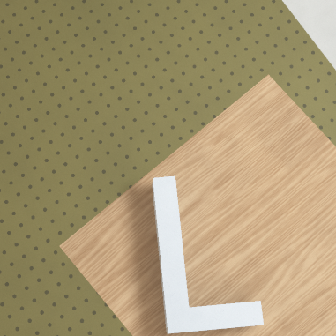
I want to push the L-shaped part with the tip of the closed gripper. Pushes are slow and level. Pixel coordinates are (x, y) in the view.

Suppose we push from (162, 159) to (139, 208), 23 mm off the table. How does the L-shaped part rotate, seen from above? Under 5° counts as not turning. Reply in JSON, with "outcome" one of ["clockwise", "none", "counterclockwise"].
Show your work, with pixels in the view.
In the view, it goes mostly down.
The center of mass is at (187, 273).
The push's line passes left of the center of mass.
Pushing down, left of the center of mass, turns it counterclockwise.
Answer: {"outcome": "counterclockwise"}
